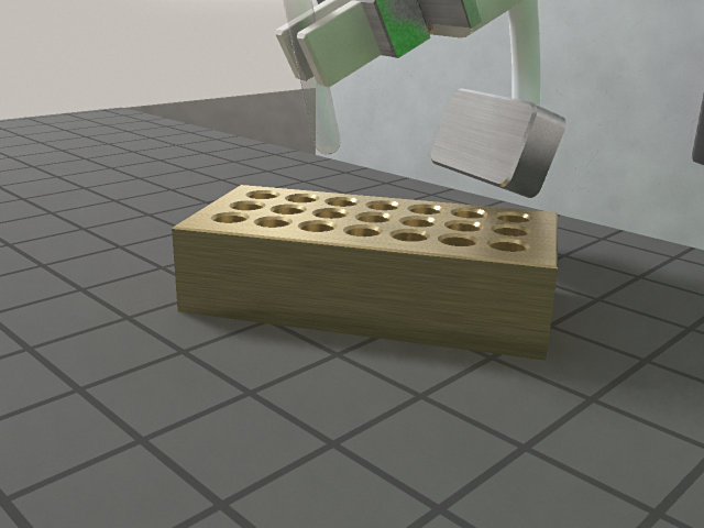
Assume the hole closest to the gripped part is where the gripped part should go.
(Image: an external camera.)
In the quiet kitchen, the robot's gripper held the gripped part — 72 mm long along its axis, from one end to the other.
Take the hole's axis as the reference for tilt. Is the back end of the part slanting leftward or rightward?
It slants leftward.
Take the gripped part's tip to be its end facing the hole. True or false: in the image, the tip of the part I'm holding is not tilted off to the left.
True
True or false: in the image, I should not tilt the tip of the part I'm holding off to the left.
False
